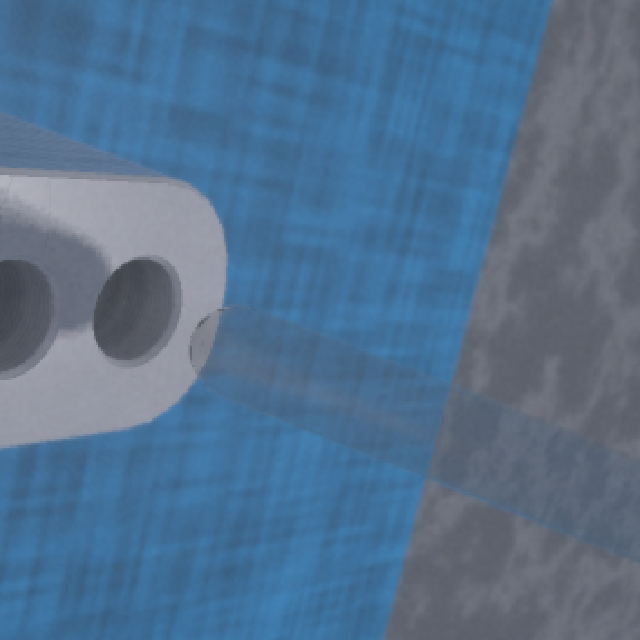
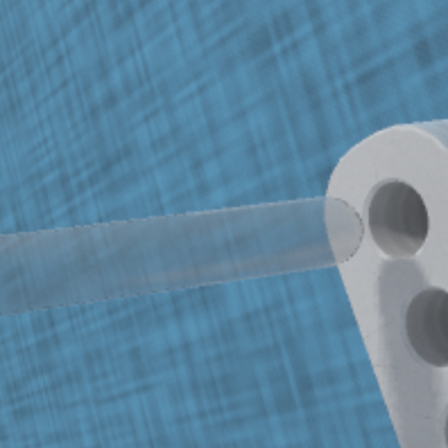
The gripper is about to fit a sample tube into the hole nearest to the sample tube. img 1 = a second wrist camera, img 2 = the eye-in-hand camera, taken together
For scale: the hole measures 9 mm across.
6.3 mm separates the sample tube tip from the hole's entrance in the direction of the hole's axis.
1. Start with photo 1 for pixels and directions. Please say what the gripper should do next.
It's lined up and straight, so push it straight in.
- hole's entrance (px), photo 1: (139,311)
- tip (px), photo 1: (202,338)
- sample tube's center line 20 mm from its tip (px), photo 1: (412,420)
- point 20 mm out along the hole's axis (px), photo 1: (344,393)
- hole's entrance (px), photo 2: (394,220)
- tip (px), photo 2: (352,228)
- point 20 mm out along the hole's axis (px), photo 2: (255,242)
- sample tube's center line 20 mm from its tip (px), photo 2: (208,247)
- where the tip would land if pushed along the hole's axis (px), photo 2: (395,221)
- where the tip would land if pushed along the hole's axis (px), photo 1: (138,312)
